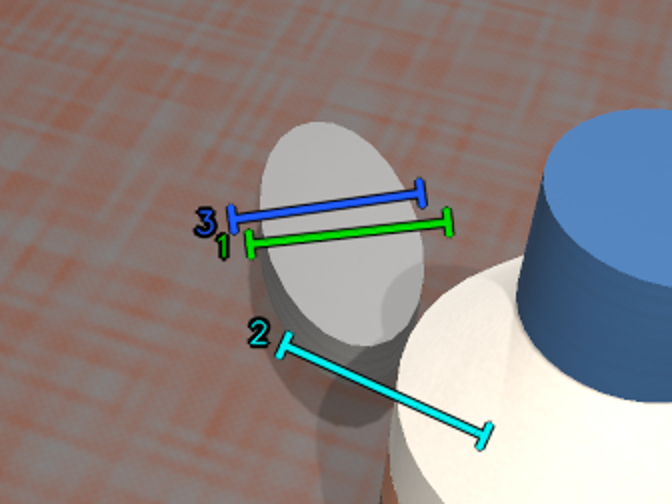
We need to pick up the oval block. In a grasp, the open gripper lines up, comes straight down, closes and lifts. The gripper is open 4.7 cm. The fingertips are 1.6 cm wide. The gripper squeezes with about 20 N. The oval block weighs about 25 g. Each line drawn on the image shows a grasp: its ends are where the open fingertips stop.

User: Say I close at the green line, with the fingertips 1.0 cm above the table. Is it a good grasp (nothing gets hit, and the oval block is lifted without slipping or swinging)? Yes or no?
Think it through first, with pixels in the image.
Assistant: Open fingertips: (250, 244) and (448, 222)
Way in: clear.
The fingers overlap it by 0.3 cm from their tips.
Width at the pads: 3.5 cm
Once gripped, the pads press on it head-on.
Weight: about 25 g
Center of mass: (338, 245), 0.0 cm horizontally from the middle of where it's gripped
The pads can hold that.
Answer: Yes
